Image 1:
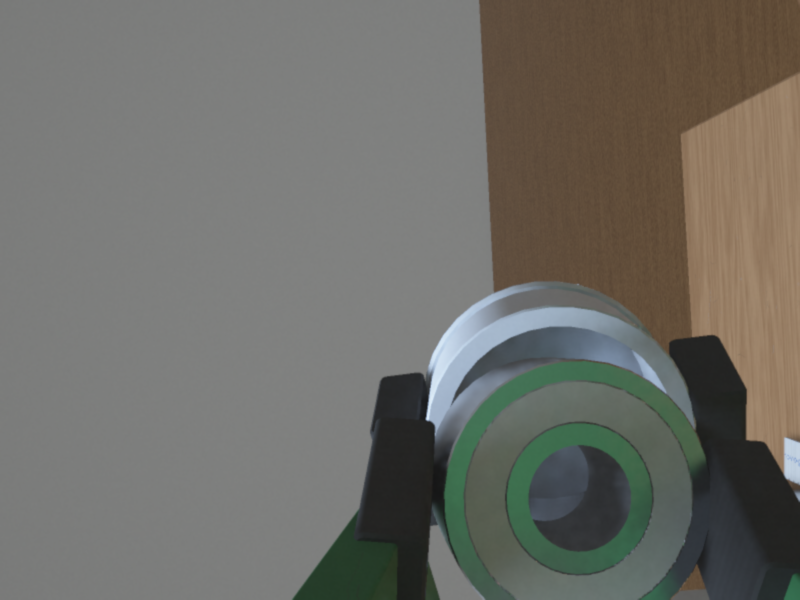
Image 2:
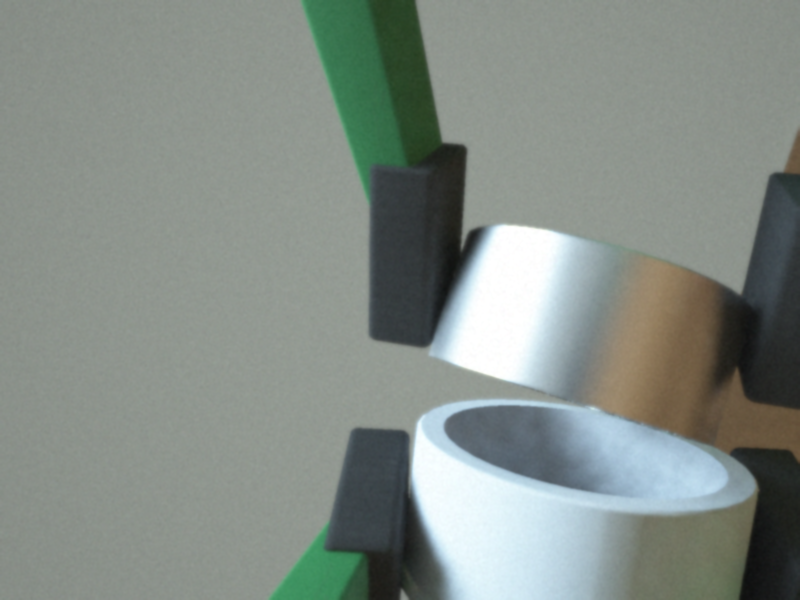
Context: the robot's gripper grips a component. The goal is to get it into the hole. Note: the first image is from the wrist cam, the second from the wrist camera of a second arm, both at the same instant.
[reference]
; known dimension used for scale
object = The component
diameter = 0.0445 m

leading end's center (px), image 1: [545, 475]
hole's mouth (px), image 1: [559, 437]
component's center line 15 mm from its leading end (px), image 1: [569, 491]
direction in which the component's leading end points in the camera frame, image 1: [-0.08, 0.06, 0.99]
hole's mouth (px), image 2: [579, 443]
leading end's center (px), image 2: [564, 399]
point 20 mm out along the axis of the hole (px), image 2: [597, 323]
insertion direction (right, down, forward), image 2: [-0.11, 0.99, 0.12]
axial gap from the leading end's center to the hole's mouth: 8.0 mm
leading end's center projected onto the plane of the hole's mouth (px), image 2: [557, 448]
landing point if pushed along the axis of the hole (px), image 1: [540, 459]
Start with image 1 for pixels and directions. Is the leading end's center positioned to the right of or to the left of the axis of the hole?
left
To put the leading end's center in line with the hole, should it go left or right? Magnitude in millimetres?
5.0 mm right
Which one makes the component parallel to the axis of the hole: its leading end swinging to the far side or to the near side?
near side
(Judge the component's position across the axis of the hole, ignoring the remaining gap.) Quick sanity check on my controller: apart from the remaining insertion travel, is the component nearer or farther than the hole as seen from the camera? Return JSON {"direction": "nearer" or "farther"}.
{"direction": "farther"}
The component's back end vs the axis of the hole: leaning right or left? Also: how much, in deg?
12.5° right
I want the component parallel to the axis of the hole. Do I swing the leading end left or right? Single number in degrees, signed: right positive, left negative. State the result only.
+12.5
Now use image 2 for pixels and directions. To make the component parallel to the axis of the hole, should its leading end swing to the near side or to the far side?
far side
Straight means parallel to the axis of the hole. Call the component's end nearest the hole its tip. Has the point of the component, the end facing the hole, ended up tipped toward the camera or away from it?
Toward the camera
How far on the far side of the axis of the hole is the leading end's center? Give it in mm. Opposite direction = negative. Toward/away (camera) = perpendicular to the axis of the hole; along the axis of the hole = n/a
-4.9
